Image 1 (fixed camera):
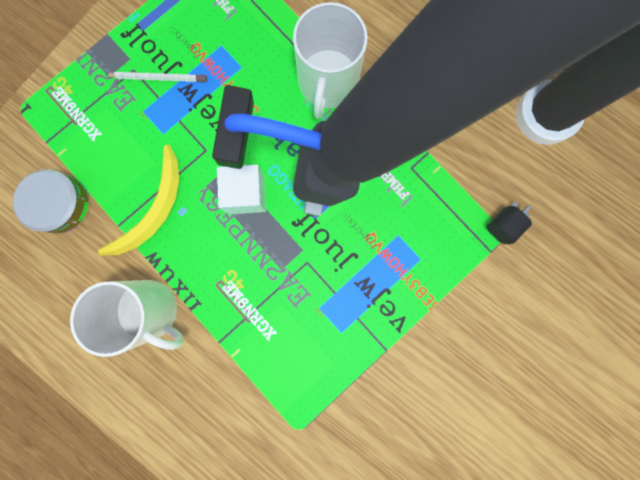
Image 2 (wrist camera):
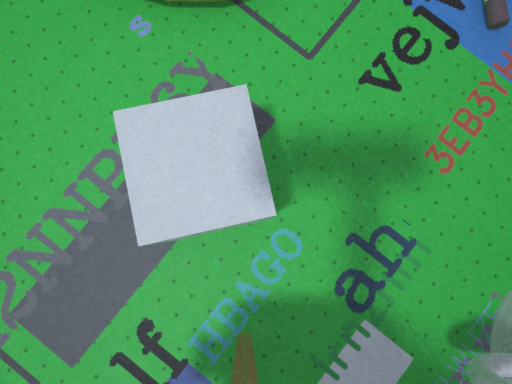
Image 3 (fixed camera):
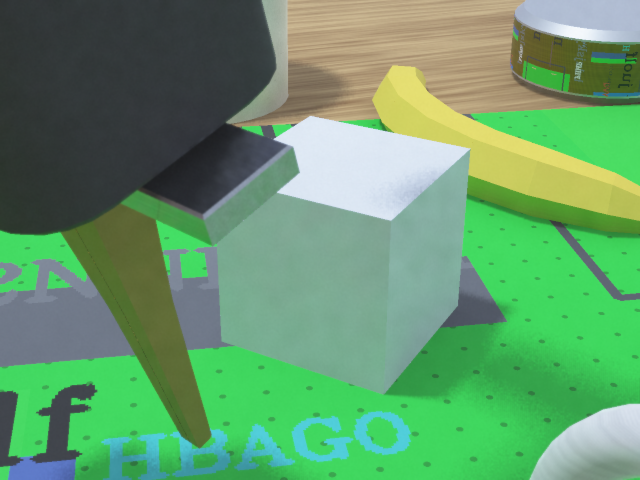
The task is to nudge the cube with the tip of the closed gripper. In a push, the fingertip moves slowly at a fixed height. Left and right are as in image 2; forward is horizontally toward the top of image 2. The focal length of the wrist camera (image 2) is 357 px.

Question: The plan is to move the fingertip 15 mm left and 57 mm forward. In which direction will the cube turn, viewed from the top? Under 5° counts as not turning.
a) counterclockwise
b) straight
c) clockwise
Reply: b

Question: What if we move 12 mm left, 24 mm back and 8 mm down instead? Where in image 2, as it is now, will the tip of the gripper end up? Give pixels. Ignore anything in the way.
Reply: (220, 382)
